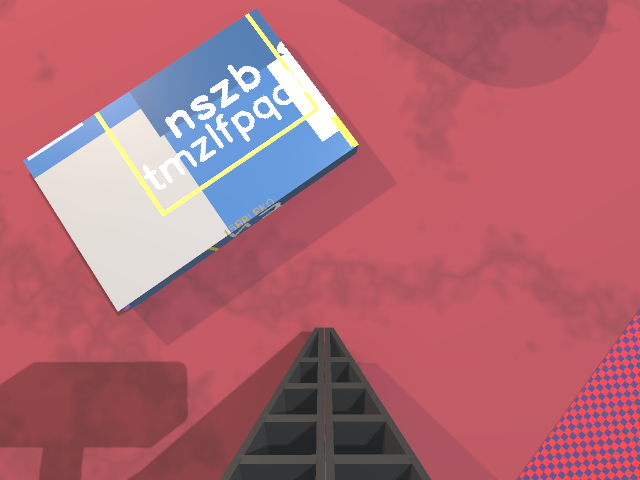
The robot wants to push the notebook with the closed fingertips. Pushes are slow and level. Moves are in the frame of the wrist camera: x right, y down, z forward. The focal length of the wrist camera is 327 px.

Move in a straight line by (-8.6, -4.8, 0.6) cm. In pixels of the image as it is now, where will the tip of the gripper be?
(133, 230)

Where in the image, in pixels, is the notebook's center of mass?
(195, 156)

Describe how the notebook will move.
It slides, and turns clockwise by about 25° (seen from above).
